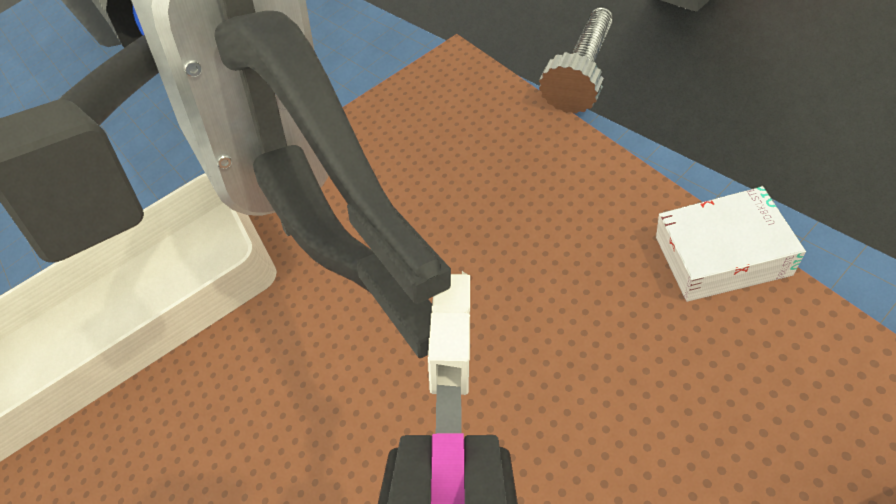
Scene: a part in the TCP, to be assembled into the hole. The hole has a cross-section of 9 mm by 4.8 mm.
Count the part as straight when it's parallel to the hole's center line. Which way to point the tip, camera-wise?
Away from the camera.
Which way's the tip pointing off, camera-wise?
Toward the camera.
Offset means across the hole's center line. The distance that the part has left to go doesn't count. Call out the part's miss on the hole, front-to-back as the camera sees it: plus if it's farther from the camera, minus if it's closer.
+3 mm
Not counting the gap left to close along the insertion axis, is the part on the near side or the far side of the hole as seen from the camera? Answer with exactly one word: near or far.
far
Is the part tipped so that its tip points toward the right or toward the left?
Its tip points toward the left.
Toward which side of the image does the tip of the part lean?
Left
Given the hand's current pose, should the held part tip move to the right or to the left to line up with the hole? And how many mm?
0 mm
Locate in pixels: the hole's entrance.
(448, 378)
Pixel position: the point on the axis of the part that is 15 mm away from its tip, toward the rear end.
(449, 474)
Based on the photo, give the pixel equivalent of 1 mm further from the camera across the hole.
3.0
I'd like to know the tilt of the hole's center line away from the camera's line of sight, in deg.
56 degrees
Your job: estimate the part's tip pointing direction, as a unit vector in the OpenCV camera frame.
[0.00, -0.78, 0.62]
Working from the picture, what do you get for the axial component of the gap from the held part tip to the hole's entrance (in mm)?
2 mm
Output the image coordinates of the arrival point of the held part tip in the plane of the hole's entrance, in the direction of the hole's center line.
(449, 386)
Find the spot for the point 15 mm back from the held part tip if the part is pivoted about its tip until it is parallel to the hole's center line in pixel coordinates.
(446, 468)
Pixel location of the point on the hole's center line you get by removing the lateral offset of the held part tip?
(448, 384)
